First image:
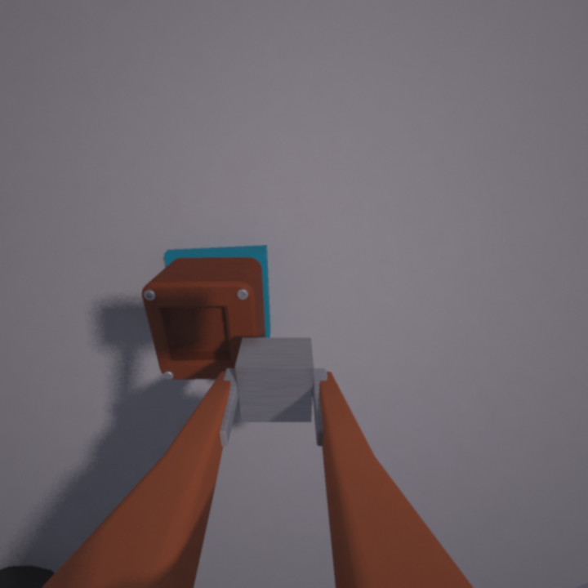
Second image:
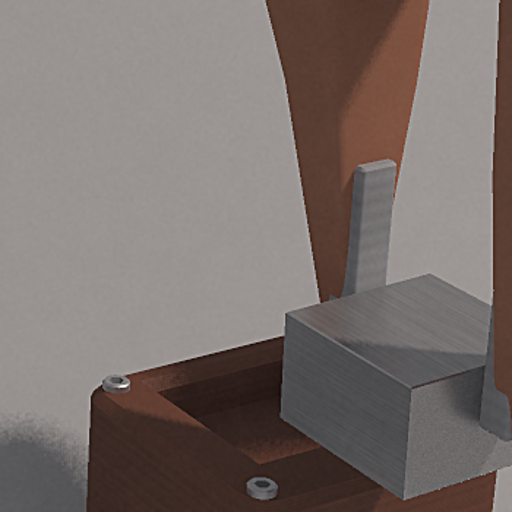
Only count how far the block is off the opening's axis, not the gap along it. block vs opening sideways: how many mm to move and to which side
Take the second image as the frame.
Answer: 23.7 mm, left

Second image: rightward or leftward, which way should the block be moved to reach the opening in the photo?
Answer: leftward

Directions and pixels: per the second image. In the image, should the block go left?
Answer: Yes

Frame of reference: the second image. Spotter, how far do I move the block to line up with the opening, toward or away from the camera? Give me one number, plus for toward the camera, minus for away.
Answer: -35.5 mm

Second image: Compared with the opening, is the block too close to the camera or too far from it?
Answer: Too close

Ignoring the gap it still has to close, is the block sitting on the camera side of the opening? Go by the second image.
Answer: Yes
